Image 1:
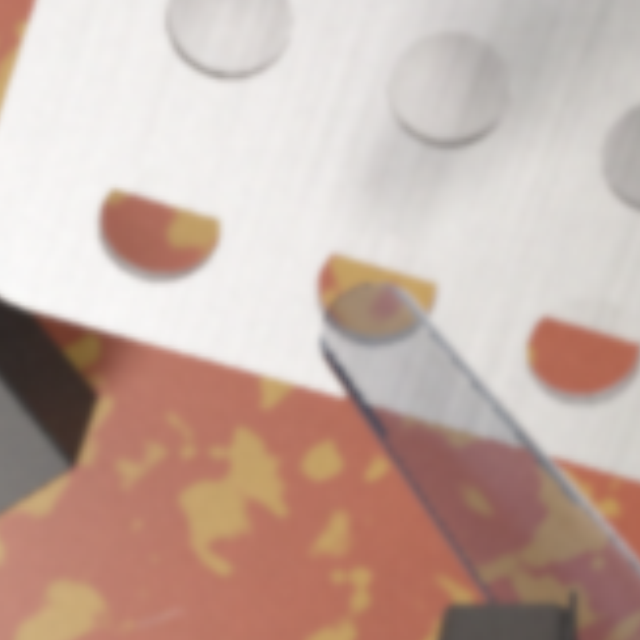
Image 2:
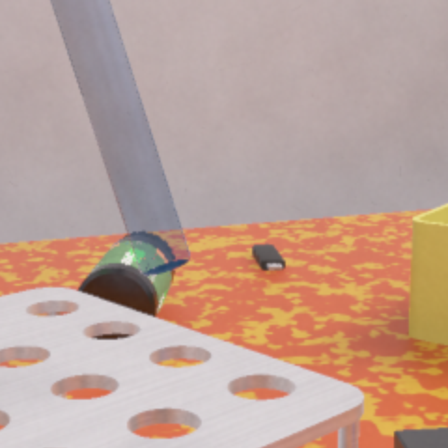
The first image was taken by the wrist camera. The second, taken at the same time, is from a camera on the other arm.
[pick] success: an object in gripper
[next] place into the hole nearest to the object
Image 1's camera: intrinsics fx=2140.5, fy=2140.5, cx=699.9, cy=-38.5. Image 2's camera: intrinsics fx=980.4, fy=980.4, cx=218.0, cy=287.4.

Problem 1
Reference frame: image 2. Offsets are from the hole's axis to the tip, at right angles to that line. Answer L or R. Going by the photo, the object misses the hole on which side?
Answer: L
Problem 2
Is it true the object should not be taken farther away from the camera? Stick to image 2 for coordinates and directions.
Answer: No
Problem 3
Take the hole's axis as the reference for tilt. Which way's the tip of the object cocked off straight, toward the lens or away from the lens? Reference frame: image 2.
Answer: Toward
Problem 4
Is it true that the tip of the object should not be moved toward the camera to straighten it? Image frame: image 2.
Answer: Yes
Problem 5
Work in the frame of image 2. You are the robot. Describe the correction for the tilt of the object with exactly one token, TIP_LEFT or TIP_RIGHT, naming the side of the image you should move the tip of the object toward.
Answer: TIP_LEFT
